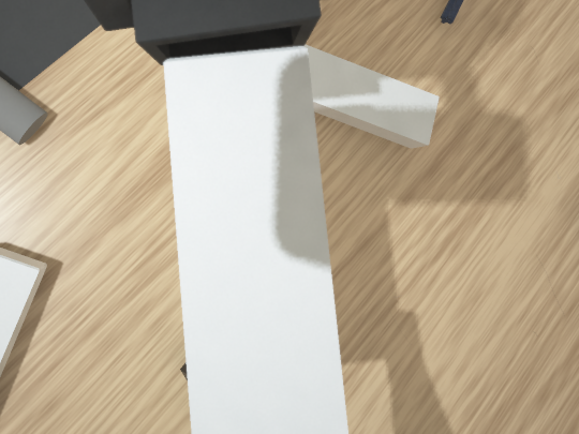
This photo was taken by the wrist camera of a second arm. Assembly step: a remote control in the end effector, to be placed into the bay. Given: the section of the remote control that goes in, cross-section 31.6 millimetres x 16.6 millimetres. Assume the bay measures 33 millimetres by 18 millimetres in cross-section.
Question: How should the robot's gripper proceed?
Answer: Turn the remote control 2° counterclockwise, as seen from its tail end. Shift the remote control 0.07 cm left and 0.24 cm farther from the camera. Then push it straight in.
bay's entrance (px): (229, 45)
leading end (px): (234, 59)
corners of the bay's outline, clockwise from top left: (155, 45), (301, 24), (293, 44), (170, 61)
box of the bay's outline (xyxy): [155, 24, 301, 61]
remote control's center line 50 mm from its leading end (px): (253, 273)
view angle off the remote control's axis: 78°
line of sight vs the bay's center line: 76°
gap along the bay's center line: 0.42 cm
